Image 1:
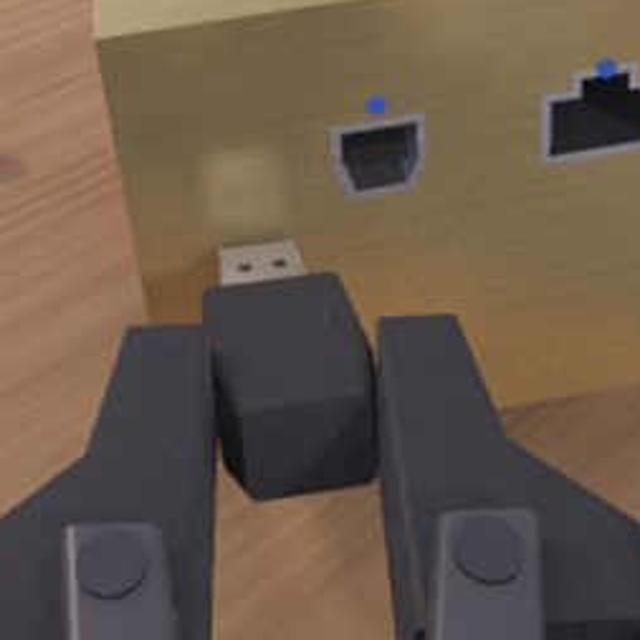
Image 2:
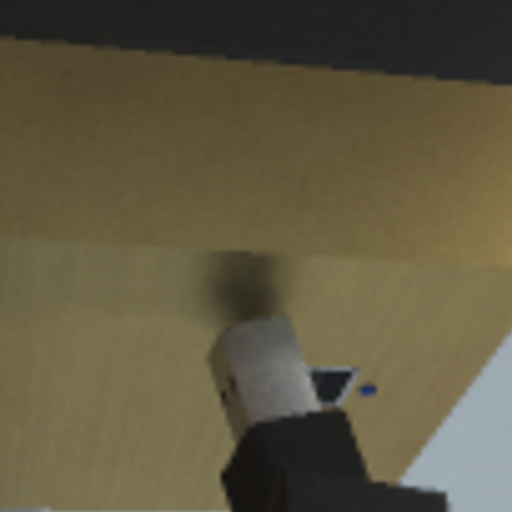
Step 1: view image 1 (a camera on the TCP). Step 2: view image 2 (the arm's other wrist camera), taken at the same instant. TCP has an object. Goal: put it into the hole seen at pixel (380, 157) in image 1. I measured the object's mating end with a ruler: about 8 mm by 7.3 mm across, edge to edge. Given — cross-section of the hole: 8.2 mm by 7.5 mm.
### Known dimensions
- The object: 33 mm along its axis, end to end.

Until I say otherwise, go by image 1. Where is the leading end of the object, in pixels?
(258, 275)
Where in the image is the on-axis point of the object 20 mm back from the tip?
(285, 367)
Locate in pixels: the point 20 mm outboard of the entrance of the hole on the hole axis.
(431, 276)
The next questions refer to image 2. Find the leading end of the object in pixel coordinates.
(245, 336)
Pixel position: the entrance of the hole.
(313, 386)
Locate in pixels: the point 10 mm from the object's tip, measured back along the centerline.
(274, 423)
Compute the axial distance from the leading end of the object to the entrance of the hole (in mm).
2.1
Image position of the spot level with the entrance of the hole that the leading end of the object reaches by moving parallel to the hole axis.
(243, 319)
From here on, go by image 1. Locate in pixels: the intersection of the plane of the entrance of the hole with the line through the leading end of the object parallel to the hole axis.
(256, 264)
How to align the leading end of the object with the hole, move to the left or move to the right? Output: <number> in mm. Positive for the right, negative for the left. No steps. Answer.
16.1
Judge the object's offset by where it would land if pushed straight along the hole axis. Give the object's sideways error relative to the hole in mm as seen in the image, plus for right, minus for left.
-16.1 mm
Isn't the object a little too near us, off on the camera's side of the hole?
No
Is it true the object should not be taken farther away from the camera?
Yes
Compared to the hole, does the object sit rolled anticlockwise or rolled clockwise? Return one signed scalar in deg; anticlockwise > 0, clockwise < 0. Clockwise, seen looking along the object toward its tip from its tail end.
-3
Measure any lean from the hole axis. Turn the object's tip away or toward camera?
toward
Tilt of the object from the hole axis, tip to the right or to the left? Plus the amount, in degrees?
3 degrees left
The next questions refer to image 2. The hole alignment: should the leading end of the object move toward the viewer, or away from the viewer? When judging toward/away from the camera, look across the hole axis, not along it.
away
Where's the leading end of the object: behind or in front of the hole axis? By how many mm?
16.8 mm in front
